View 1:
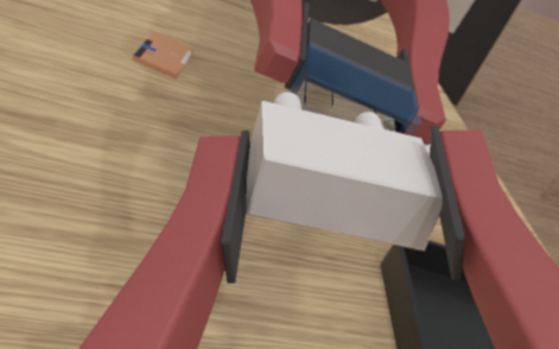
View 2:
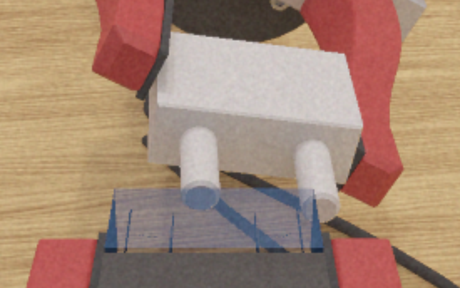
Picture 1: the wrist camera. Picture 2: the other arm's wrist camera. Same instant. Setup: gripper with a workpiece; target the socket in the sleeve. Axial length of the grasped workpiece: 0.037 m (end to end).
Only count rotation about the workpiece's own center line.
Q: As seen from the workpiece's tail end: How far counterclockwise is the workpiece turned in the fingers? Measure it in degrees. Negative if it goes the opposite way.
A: -19

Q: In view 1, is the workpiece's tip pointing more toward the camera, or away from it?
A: away
